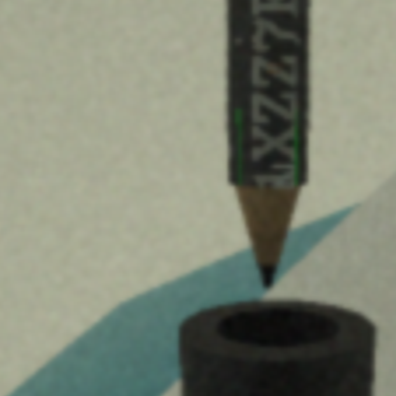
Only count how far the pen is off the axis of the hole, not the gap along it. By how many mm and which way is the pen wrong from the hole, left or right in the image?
1 mm left

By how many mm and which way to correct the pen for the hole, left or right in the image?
1 mm right

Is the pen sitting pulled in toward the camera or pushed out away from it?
Pushed out away from the camera, 2 mm.
